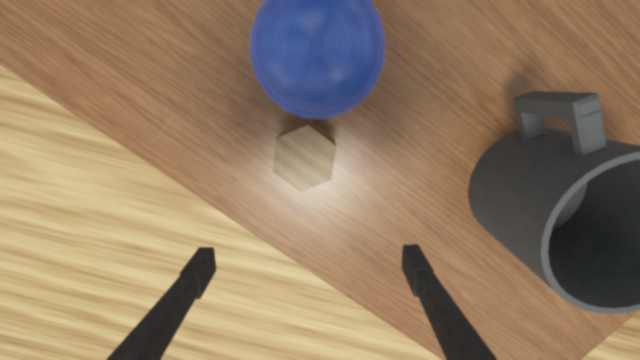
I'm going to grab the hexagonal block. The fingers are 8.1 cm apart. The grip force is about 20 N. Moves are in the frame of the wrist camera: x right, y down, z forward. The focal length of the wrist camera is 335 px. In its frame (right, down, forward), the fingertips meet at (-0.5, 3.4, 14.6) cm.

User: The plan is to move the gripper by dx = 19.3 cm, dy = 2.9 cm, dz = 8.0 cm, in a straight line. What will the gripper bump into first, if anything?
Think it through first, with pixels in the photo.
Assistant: Path of the gripper's tip: (308, 257) to (598, 273)
Height above the table: 10.4 cm to 3.5 cm
After 7.5 cm, a finger hits the mug at (542, 260).
Answer: The mug

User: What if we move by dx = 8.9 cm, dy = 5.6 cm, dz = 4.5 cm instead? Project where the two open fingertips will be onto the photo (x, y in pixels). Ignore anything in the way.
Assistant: (395, 339) and (538, 337)

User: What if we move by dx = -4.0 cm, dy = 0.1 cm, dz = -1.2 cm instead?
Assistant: (107, 267) and (308, 265)

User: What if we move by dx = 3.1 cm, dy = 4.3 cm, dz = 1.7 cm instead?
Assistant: (290, 338) and (456, 337)

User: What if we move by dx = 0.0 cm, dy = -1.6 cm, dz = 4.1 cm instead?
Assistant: (238, 212) and (383, 210)

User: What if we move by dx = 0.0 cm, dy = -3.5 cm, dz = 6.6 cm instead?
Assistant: (248, 179) and (376, 177)

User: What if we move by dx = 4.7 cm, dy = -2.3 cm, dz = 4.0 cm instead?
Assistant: (323, 201) and (469, 199)

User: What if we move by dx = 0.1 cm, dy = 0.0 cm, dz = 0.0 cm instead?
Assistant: (218, 258) and (404, 256)

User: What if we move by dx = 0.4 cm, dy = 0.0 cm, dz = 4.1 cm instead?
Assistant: (246, 241) and (391, 239)
